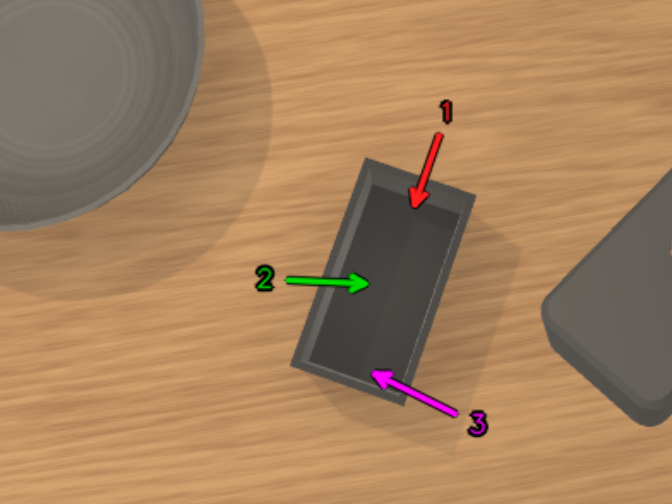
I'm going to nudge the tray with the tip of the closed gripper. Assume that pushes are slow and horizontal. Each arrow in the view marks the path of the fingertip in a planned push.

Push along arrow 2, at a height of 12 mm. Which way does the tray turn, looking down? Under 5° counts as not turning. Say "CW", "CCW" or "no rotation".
no rotation
